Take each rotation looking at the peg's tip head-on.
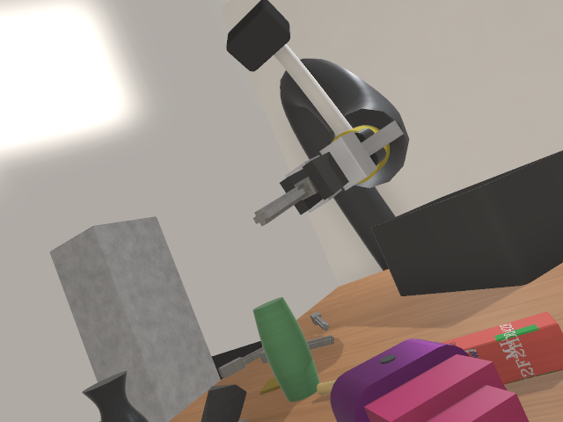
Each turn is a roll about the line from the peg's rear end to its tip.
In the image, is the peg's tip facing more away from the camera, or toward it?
toward
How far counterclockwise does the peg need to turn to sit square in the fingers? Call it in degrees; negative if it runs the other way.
7
